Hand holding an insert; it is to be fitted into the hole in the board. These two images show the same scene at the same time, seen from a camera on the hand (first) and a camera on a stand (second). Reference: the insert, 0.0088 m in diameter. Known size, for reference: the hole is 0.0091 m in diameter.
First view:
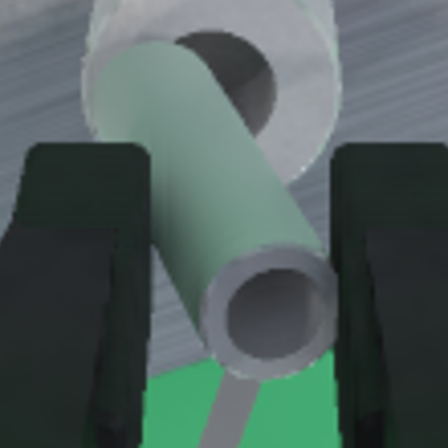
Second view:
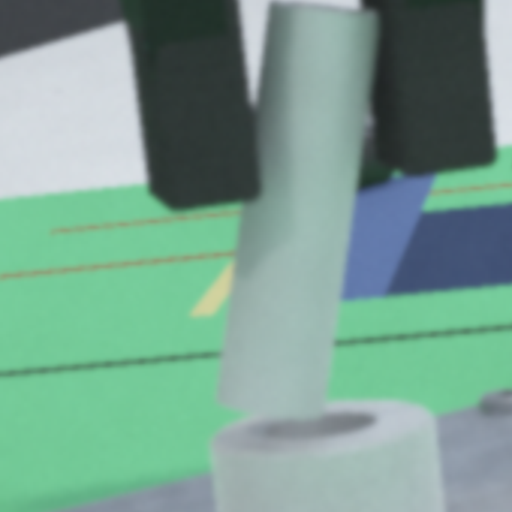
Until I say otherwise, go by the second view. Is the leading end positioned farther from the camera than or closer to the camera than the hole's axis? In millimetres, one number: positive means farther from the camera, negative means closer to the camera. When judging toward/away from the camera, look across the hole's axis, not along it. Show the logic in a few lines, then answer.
The second view: leading end at (269, 407), hole at (320, 425)
The first view: leading end at (153, 101), hole at (211, 92)
Let g be the gap along the axis, d the offset away from the second view's camera, and s the offset to the right in the second view
s ≈ -3.9 mm
In the second view it looks 1.9 mm out along the axis: 0.98 g + 0.22 d = 1.9
In the first view it looks 0.8 mm out along the axis: 0.37 g - 0.92 d + 0.12 s = 0.8
Solving: g = 2.1 mm, d = -0.5 mm
Answer: -0.5
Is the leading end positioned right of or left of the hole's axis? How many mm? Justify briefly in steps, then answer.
Leading end at (269, 407), hole at (320, 425)
Gap along the axis ≈ 2.1 mm
Pushed straight in, it lands at (272, 432)
Its miss has a component of 48.9 px left
Scale that way ≈ 12.48 px/mm
Offset = 48.9 / 12.48 = 3.9 mm
Answer: left, 3.9 mm
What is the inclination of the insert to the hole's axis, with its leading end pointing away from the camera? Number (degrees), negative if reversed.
-2
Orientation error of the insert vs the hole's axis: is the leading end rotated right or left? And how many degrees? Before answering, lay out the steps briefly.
Leading end at (269, 407)
30 mm back along its center line: (321, 30)
If it were straight, that would be at (224, 30)
The difference has a component of 96.2 px right
At about 12.92 px/mm, that's 96.2 / 12.92 = 7.4 mm
Its rear end leans asin(7.4 / 30) = 14° that way, so its leading end points left
Answer: left, 14°
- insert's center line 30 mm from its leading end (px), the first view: (266, 299)
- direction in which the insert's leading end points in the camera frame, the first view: [-0.25, -0.44, 0.86]
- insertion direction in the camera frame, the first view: [0.00, -0.44, 0.90]
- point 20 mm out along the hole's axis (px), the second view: (292, 178)
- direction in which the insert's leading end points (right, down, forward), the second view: [-0.13, 0.97, 0.21]
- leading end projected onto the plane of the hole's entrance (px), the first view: (154, 90)
